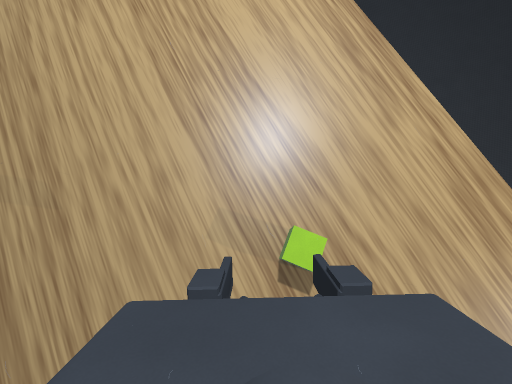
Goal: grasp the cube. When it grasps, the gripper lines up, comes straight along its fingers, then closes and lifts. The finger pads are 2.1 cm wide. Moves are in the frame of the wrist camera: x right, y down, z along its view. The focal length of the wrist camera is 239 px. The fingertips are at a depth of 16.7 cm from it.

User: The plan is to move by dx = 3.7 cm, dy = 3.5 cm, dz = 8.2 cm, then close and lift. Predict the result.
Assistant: It slips out as the fingers close.
